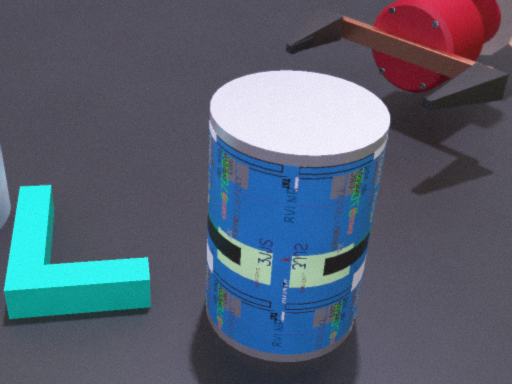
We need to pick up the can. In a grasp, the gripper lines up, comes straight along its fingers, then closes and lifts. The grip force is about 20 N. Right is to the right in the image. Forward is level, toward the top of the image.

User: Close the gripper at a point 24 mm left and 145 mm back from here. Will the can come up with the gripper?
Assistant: No.
